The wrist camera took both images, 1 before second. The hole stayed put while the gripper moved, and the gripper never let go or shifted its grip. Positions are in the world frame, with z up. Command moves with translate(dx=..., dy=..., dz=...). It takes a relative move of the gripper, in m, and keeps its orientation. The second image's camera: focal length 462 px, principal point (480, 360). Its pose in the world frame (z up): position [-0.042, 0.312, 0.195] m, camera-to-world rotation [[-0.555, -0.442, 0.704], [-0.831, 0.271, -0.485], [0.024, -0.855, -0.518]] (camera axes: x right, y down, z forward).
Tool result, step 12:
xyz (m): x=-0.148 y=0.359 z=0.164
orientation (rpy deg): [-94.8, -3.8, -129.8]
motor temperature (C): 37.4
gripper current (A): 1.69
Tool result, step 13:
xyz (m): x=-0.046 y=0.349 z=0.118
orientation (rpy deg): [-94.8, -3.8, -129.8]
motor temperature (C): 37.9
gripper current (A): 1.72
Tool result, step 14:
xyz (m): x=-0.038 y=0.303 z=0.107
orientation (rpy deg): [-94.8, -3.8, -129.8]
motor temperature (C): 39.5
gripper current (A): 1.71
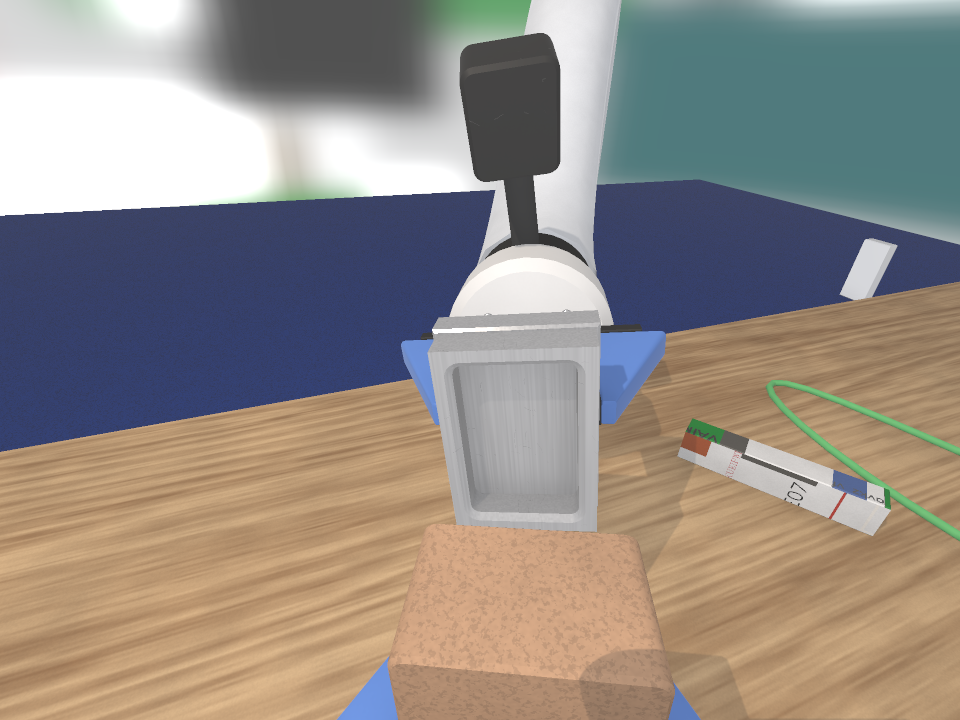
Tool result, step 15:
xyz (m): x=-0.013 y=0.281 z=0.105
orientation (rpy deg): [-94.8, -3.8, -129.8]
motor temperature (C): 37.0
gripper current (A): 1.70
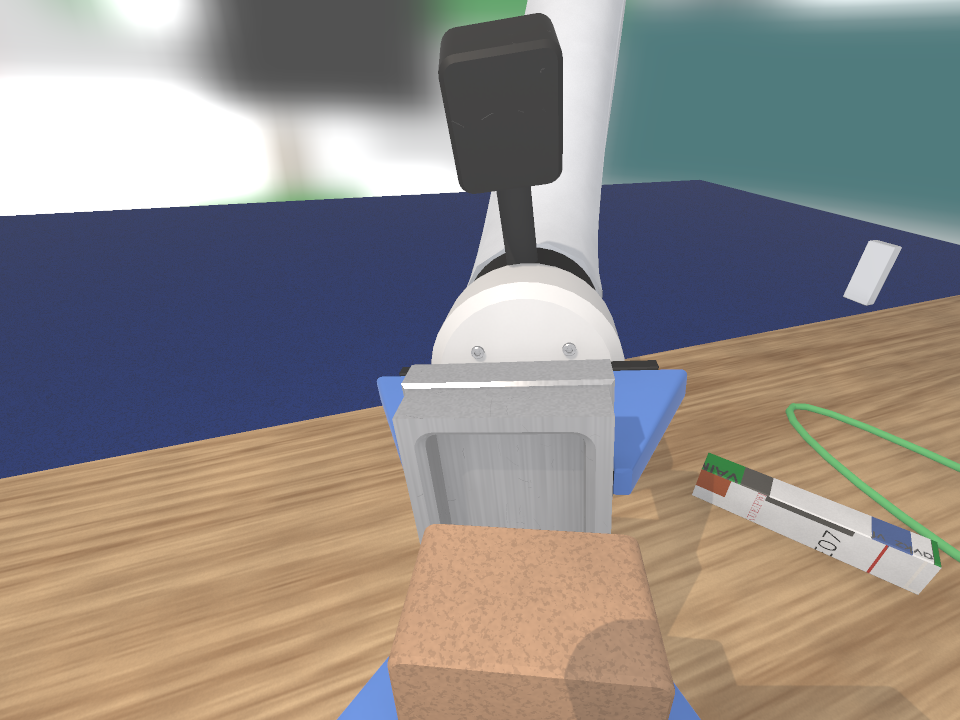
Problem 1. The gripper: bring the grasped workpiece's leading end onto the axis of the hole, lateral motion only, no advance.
translate(dx=0.003, dy=0.004, dz=-0.003)
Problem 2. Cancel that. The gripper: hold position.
translate(dx=0.000, dy=0.000, dz=0.000)
